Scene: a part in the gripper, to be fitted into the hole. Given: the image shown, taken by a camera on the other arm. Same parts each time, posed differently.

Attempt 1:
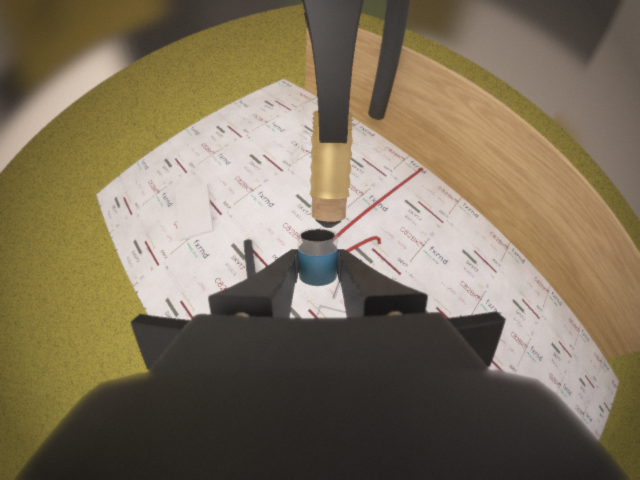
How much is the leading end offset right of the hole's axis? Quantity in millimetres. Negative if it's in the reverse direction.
5.5
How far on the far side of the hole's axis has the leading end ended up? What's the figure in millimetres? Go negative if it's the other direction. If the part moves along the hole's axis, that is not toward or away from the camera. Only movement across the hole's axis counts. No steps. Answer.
12.8
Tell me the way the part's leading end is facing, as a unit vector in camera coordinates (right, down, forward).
[-0.03, 0.93, 0.37]

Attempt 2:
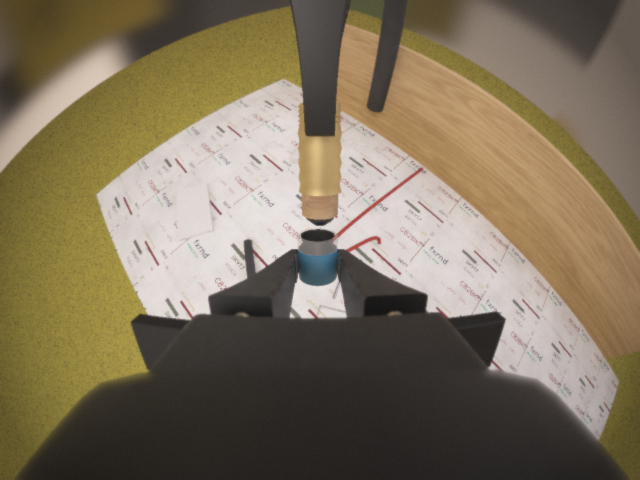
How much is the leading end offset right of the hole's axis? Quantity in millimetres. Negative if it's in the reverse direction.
1.3
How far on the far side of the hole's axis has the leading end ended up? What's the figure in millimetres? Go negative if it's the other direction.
6.6
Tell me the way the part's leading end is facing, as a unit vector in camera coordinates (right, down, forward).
[0.00, 0.92, 0.40]
